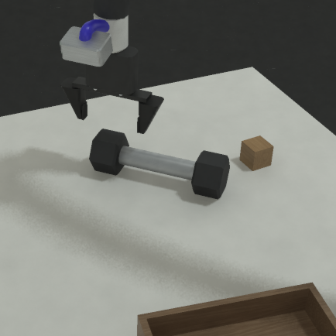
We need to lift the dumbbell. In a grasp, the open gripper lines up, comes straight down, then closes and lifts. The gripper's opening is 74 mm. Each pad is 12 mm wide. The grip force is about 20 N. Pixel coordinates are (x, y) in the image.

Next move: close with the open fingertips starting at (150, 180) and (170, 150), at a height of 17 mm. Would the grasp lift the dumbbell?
Yes
